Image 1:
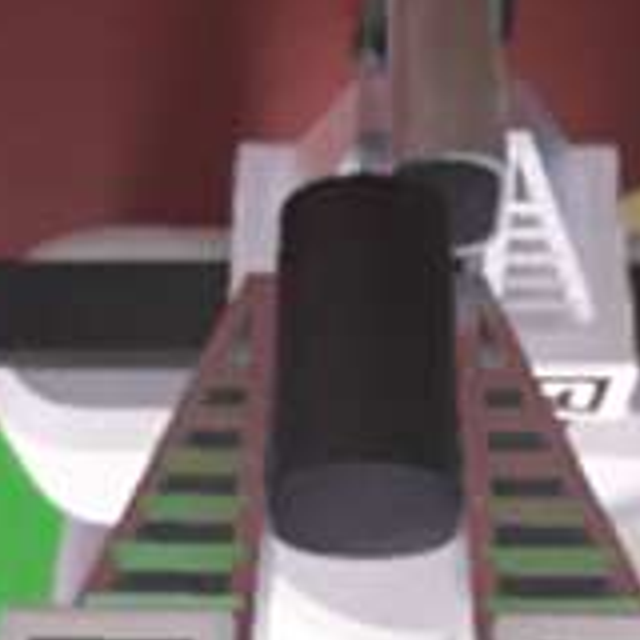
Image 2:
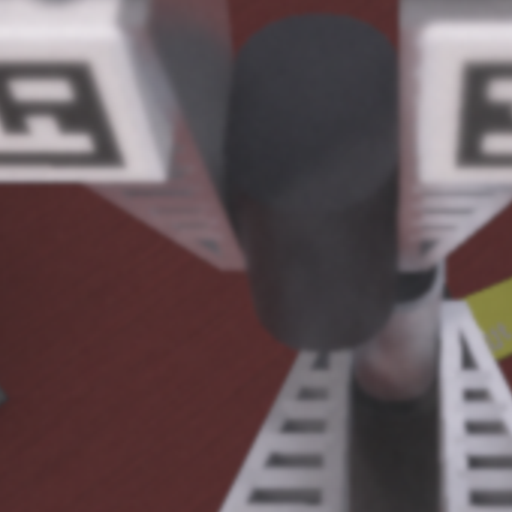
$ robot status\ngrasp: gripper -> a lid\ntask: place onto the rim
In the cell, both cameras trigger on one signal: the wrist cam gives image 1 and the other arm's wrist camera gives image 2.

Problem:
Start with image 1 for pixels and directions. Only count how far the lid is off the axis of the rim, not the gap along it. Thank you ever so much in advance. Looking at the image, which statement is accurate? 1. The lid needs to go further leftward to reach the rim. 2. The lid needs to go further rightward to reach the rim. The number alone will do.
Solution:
2

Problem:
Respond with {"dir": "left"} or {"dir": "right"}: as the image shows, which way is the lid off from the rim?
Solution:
{"dir": "left"}

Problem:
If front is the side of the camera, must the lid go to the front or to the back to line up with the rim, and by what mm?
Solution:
To the front, 3.1 mm.

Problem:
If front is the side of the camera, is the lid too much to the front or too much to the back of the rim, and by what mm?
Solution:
Too much to the back, 3.1 mm.

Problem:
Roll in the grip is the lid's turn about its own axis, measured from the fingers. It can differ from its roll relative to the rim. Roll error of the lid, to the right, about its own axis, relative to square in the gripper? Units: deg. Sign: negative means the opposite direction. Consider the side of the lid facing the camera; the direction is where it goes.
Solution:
0

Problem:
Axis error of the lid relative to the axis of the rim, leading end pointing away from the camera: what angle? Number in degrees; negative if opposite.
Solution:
1

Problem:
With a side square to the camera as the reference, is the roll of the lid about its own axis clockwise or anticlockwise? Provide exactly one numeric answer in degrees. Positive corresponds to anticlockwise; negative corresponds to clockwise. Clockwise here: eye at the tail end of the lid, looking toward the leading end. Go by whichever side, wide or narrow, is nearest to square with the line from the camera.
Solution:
0
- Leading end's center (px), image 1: [364, 238]
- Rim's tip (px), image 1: [447, 207]
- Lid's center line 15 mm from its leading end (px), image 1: [365, 383]
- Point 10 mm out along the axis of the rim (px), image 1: [451, 302]
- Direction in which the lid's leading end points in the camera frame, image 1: [0.01, -0.81, 0.59]
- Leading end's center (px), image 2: [327, 257]
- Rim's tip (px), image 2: [395, 240]
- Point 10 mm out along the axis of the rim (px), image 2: [395, 191]
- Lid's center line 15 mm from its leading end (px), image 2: [320, 180]
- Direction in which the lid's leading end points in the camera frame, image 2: [0.01, 0.62, 0.79]
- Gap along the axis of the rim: 1.6 mm
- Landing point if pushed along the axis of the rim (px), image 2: [327, 264]
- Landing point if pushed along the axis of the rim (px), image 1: [364, 224]
